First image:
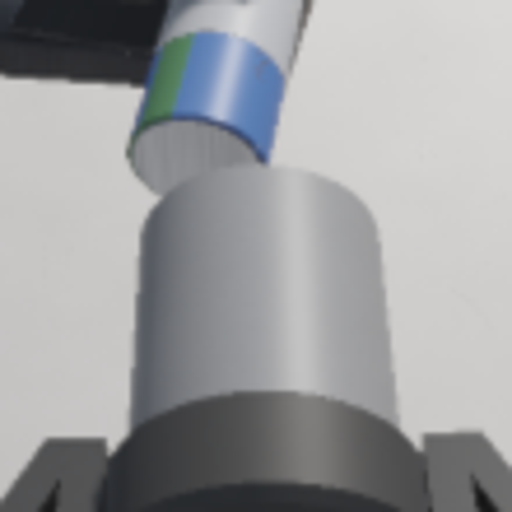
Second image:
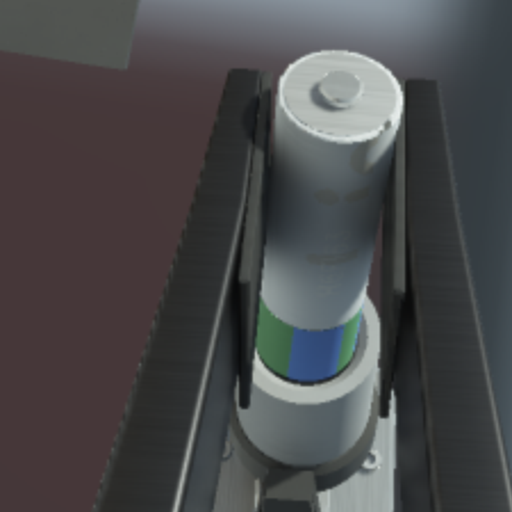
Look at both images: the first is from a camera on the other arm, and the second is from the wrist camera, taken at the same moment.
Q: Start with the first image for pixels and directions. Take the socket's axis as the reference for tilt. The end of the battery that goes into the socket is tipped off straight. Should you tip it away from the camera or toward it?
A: toward
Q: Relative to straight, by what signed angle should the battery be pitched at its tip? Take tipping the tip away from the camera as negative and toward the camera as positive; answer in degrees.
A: +3°
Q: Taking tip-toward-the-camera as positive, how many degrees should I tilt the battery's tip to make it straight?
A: 3 degrees
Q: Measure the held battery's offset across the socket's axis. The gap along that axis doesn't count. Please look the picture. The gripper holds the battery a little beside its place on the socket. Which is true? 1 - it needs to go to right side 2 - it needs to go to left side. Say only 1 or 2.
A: 1
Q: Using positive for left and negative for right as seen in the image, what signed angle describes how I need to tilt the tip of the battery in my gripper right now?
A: -9°
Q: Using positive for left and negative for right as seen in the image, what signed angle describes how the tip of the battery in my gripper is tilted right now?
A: 9°
